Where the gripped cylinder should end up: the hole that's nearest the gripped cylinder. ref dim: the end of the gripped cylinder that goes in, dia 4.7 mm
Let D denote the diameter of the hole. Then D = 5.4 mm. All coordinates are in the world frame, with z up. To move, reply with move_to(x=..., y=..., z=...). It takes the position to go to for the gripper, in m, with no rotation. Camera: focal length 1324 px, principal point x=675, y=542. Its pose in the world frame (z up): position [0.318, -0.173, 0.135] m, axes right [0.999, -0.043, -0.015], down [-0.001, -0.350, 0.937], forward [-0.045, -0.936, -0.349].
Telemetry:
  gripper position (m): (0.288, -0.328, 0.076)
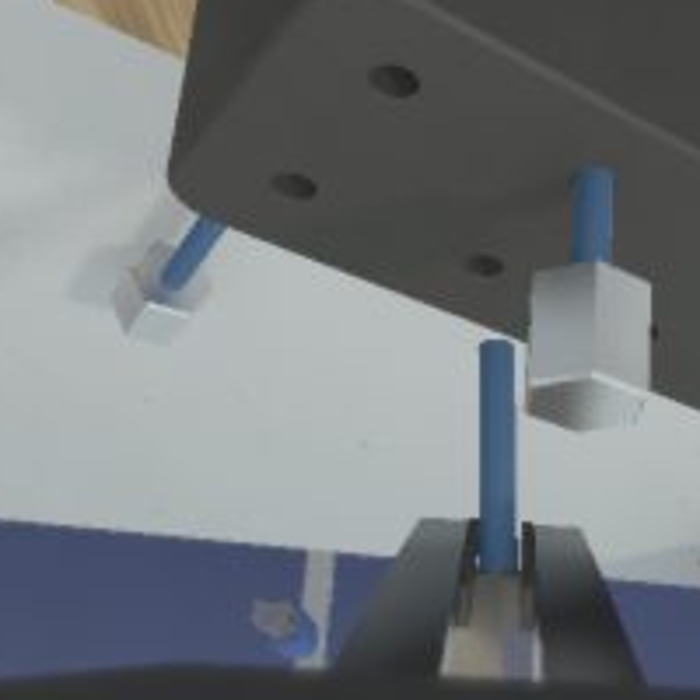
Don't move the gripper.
move_to(x=0.288, y=-0.328, z=0.076)
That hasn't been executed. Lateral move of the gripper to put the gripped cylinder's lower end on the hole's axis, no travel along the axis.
move_to(x=0.286, y=-0.327, z=0.076)
